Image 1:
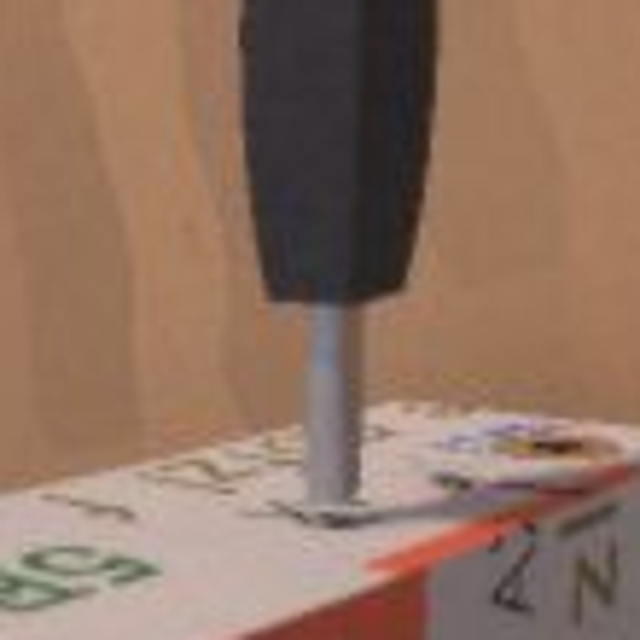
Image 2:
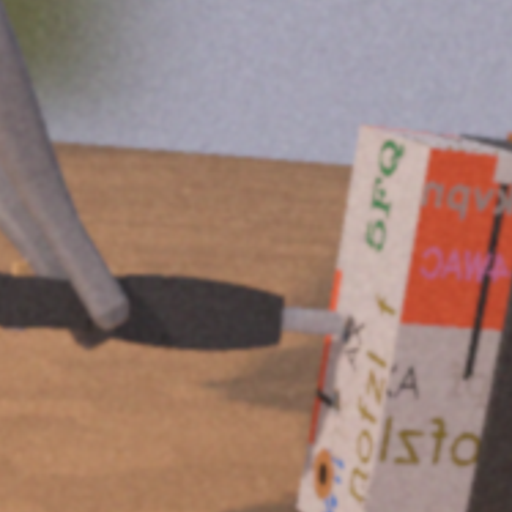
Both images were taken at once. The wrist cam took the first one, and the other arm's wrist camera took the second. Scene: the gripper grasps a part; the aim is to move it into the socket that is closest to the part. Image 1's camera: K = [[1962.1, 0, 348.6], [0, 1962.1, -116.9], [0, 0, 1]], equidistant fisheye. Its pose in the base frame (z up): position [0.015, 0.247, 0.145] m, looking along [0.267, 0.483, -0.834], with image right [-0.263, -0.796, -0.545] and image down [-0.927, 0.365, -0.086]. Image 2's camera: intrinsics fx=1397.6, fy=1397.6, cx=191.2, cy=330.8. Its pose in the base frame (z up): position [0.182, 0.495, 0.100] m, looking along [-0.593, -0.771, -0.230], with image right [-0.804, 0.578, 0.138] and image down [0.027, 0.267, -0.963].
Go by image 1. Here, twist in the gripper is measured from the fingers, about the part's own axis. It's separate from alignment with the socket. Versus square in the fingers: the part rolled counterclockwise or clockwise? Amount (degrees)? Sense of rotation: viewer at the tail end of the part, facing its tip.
Hard to tell from this view: probably between 28 degrees clockwise and 0 degrees. A closer look or another angle would help.
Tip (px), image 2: [341, 323]
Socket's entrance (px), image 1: [349, 519]
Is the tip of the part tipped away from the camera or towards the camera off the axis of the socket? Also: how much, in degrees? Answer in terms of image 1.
0 degrees
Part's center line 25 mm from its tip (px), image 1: [341, 83]
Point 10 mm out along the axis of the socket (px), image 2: [296, 326]
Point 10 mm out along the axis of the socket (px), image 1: [353, 358]
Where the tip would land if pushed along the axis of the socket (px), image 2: [349, 324]
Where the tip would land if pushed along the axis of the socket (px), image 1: [333, 521]
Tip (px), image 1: [333, 496]
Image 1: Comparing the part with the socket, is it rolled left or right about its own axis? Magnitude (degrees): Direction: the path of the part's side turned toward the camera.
Hard to tell from this view: probably between 14 degrees left and 14 degrees right. A closer look or another angle would help.
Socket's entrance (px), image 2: [347, 329]
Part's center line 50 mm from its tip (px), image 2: [69, 304]
